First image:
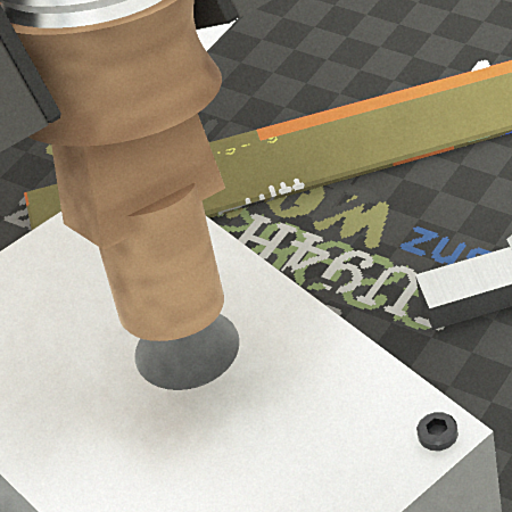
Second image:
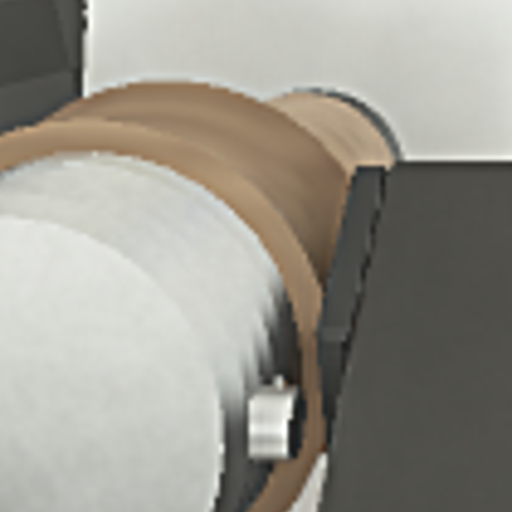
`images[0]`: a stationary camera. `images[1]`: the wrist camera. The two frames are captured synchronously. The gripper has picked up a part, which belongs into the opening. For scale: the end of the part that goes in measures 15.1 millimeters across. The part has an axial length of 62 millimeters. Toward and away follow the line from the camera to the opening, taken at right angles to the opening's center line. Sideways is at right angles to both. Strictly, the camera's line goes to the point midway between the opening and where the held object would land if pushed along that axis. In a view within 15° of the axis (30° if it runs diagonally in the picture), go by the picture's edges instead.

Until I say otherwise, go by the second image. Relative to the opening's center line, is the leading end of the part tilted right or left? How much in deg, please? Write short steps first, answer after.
Leading end at [306, 185]
50 mm back along its center line: [91, 364]
If it were straight, that would be at [238, 210]
The difference has a component of 145.9 px left
At about 18.3 px/mm, that's 145.9 / 18.3 = 8.0 mm
Its back end leans asin(8.0 / 50) = 9° that way, so its leading end points right
Answer: Right, 9°
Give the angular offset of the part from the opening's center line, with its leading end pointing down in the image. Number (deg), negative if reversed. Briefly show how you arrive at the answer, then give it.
Leading end at [306, 185]
50 mm back along its center line: [91, 364]
If it were straight, that would be at [238, 210]
The difference has a component of 155.4 px down in the image
At about 18.28 px/mm, that's 155.4 / 18.28 = 8.5 mm
Its back end leans asin(8.5 / 50) = 10° that way, so its leading end points up in the image
Answer: -10
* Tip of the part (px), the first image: [173, 310]
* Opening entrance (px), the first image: [187, 348]
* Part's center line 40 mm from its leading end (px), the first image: [107, 59]
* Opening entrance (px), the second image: [312, 182]
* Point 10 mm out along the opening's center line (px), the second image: [303, 185]
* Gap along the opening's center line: 8.8 mm
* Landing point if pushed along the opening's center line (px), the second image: [313, 182]
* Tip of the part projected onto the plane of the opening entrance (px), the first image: [186, 349]
